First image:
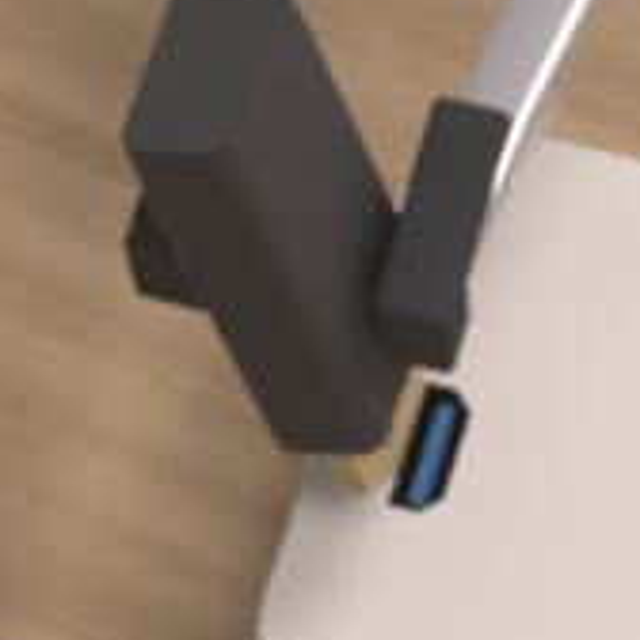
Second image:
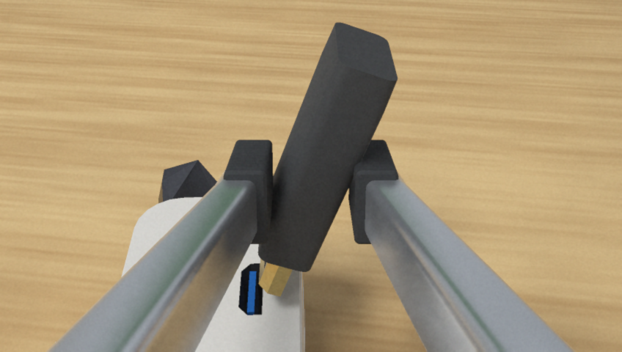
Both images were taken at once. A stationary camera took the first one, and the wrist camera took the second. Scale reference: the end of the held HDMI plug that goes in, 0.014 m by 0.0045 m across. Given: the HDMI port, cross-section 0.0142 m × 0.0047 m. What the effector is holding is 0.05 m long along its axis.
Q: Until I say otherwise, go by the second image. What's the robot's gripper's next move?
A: Tilt the held HDMI plug's rear end 22 deg left, pivoting on its tip. Shift the held HDMI plug 4.1 mm left and 1.1 mm towards the camera. Then push it straight in.
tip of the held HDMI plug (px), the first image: (387, 430)
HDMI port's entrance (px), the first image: (432, 449)
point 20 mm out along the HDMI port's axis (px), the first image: (454, 311)
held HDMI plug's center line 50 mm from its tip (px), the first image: (204, 66)
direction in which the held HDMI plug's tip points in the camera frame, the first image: [0.33, 0.56, 0.76]
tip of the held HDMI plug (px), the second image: (270, 270)
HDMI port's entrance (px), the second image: (251, 288)
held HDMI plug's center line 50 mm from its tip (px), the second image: (364, 52)
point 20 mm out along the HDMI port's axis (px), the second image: (242, 212)
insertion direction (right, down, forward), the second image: [0.03, 0.79, 0.61]
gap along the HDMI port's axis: 3.2 mm
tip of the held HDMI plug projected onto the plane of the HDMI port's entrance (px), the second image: (271, 282)
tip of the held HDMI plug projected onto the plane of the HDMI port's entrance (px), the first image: (384, 451)
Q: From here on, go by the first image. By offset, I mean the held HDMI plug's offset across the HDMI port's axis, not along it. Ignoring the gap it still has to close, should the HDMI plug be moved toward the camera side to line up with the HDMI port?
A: No
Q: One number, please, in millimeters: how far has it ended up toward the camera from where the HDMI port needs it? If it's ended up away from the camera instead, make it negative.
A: +1.0 mm
